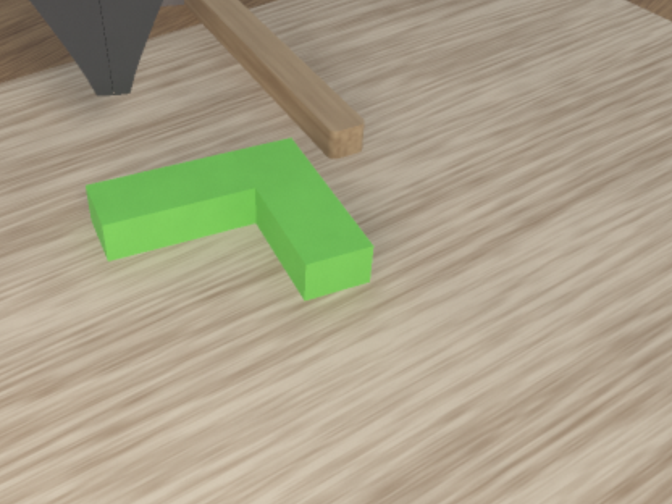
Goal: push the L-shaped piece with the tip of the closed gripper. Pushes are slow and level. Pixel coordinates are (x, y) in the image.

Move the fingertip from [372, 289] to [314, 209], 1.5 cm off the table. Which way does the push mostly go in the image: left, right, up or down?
up

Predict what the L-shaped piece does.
It slides, and turns counterclockwise by about 15° (seen from above).
